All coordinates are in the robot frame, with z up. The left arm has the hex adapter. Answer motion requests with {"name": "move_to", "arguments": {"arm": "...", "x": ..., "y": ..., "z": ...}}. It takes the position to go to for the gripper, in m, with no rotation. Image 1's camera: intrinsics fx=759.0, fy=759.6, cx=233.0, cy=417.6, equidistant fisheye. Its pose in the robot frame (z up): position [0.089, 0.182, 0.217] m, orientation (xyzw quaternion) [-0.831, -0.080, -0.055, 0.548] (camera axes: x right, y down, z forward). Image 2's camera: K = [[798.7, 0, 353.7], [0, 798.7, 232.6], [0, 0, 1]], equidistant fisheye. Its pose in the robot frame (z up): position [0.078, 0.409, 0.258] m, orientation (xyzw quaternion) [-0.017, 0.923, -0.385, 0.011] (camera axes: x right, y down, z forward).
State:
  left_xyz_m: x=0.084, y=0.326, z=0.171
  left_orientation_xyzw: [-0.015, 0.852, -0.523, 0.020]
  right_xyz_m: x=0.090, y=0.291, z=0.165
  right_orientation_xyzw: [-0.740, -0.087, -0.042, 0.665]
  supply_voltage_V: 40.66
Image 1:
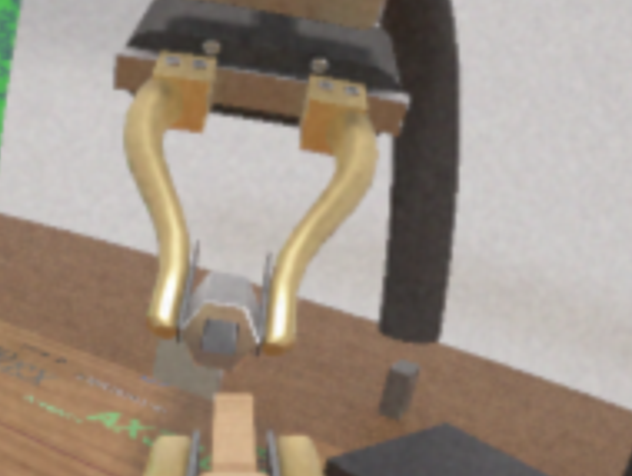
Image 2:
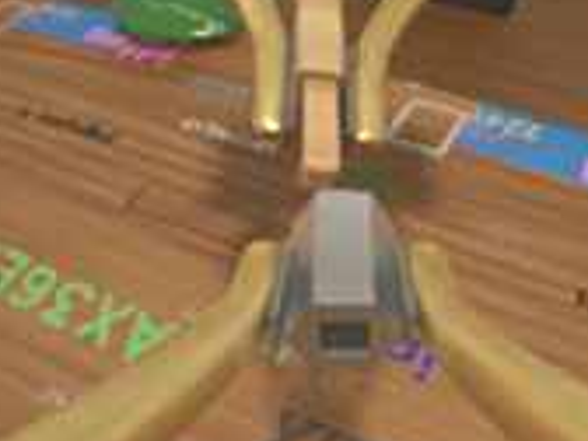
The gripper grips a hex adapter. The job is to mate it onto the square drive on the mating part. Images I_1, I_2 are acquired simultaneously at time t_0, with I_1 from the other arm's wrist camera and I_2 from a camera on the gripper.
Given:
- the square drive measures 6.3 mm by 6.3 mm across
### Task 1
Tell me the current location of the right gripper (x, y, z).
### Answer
x=0.090, y=0.291, z=0.165
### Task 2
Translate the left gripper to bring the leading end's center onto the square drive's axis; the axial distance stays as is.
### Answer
{"name": "move_to", "arguments": {"arm": "left", "x": 0.088, "y": 0.327, "z": 0.165}}
